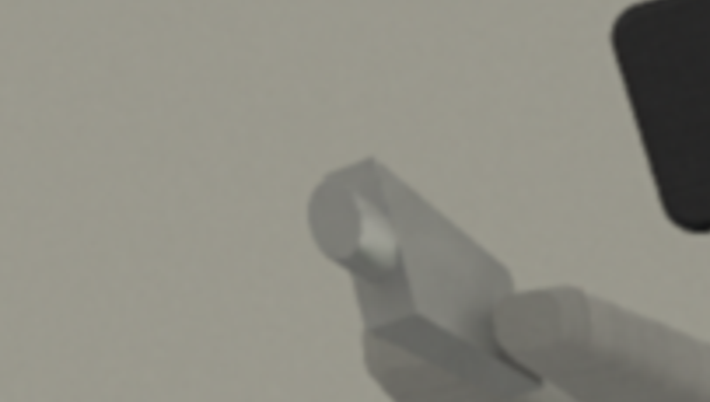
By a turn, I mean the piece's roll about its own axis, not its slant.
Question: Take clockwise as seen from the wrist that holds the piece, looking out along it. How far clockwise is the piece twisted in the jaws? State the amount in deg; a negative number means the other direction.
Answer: +10
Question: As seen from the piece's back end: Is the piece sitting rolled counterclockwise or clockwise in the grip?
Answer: Clockwise
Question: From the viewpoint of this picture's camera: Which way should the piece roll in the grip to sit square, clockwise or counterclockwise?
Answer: Clockwise
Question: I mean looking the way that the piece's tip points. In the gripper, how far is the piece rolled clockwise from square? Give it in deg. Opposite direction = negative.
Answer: +10
